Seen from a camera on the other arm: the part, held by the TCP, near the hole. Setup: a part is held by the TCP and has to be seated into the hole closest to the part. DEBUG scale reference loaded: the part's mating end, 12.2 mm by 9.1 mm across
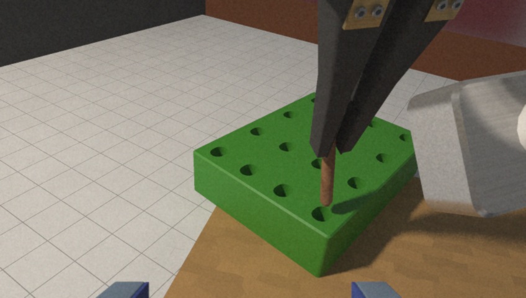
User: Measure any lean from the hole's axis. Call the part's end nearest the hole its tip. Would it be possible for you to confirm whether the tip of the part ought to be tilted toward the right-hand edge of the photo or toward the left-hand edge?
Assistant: It ought to be tilted toward the left-hand edge.

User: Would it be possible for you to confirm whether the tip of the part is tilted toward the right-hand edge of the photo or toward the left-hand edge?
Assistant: It is tilted toward the right-hand edge.

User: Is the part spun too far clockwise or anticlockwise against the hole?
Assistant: anticlockwise

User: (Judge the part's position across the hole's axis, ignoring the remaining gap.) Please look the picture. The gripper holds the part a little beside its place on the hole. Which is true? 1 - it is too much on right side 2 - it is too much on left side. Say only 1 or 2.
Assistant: 1

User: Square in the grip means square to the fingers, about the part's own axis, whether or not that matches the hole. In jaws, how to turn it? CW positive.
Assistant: -29°

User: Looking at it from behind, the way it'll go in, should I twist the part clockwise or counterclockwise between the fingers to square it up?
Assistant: counterclockwise

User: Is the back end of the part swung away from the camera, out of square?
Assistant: Yes

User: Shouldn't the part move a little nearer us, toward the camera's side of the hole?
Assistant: Yes

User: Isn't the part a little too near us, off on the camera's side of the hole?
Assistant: No

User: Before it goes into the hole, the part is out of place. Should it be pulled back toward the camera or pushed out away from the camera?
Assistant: Pulled back
